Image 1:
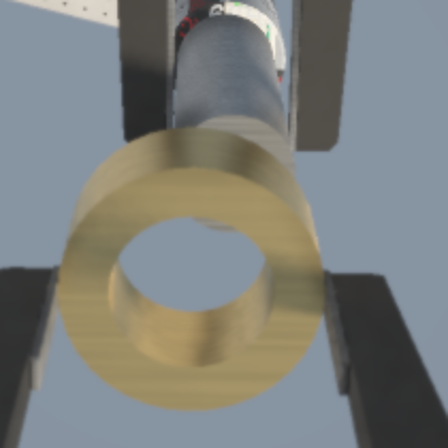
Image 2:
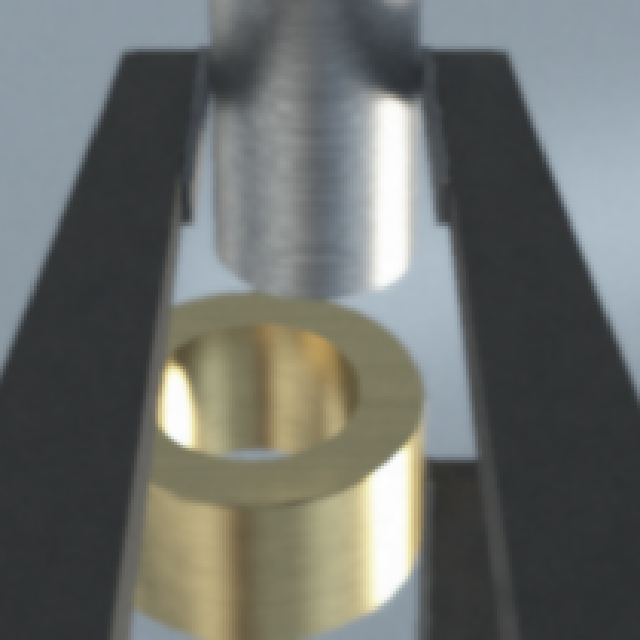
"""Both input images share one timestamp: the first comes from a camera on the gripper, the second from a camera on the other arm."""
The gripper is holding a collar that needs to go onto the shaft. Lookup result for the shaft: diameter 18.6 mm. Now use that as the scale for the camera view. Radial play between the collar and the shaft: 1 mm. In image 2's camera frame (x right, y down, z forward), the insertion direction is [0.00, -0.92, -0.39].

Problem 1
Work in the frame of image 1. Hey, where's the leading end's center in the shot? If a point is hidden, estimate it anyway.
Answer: (192, 242)

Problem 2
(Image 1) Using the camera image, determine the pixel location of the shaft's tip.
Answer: (232, 174)

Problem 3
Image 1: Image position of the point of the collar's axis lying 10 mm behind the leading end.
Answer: (191, 273)

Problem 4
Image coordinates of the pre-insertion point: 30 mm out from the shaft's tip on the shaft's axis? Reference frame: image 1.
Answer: (238, 254)

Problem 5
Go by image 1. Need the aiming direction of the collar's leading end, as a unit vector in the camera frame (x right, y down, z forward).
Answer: [0.00, -0.34, 0.94]

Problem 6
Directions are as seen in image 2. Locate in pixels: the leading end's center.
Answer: (255, 388)

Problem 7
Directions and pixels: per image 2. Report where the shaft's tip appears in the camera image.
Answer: (315, 240)

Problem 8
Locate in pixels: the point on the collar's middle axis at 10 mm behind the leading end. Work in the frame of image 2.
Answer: (256, 469)

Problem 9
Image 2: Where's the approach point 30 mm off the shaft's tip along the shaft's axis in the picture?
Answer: (315, 496)

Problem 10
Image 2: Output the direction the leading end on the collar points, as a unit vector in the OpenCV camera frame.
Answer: [0.00, -0.92, -0.39]

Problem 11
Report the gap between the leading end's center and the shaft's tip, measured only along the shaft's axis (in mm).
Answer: 19 mm

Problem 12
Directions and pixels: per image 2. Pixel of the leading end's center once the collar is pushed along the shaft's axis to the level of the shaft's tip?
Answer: (252, 221)

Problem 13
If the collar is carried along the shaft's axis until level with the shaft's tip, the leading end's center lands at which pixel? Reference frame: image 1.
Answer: (193, 192)

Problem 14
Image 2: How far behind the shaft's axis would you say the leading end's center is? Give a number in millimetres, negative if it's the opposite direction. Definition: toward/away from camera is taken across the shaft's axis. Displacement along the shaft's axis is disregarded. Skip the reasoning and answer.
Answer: 3

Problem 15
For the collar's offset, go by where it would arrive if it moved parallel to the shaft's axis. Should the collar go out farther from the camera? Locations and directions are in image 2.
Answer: No

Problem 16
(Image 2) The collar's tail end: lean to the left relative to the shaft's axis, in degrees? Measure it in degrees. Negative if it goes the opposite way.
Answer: 0

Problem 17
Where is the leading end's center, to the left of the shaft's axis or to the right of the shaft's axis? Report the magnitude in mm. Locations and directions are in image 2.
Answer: left, 6 mm

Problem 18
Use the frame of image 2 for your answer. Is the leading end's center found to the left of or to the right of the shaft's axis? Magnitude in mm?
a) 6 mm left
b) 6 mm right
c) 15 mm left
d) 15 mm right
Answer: a
